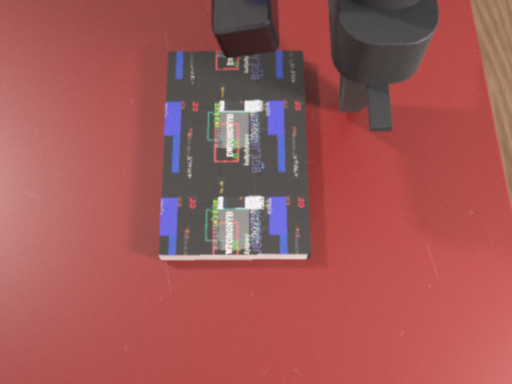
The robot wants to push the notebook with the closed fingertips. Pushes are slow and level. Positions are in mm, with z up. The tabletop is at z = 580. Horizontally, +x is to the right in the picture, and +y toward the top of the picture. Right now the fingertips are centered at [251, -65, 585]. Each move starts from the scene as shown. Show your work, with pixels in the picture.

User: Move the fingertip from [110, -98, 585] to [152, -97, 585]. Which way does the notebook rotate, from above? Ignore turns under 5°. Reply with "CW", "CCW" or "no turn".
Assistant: Center of mass: [235, 150]
Path: [139, 149] to [202, 148]
Looking along the push, its line passes 2 mm left of the center of mass.
That leaves almost no lever to turn it.
Answer: no turn

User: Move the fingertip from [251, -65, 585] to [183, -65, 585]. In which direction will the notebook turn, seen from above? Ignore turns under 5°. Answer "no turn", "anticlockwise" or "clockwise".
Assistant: Center of mass: [235, 150]
Path: [348, 105] to [249, 106]
Looking along the push, its line passes 34 mm right of the center of mass.
Pushing on the right turns it counterclockwise.
Answer: anticlockwise

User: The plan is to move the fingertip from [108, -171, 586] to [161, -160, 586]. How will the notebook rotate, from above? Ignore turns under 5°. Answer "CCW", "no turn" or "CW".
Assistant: Center of mass: [235, 150]
Path: [128, 255] to [213, 238]
Looking along the push, its line passes 56 mm right of the center of mass.
Pushing on the right turns it counterclockwise.
Answer: CCW
